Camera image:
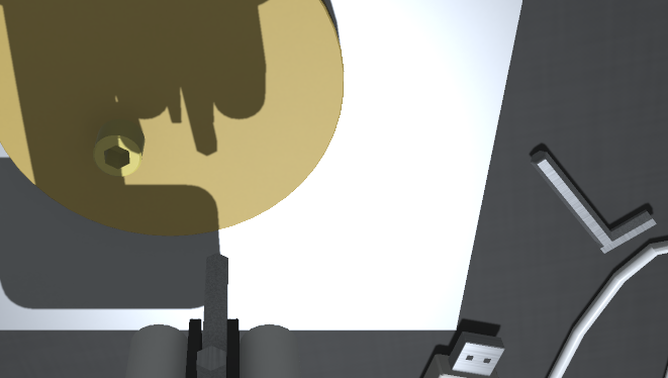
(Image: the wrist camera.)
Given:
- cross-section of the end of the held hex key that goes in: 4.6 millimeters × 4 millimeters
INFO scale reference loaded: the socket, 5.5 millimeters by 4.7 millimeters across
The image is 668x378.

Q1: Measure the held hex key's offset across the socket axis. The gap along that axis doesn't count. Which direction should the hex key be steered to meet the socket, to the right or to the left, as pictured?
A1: It should be steered to the left.

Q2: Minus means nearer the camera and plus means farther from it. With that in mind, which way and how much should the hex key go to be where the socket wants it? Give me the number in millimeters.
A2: -11 mm

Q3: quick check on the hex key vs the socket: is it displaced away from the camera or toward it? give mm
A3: away from the camera, 11 mm

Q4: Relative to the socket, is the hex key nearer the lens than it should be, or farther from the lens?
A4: Farther
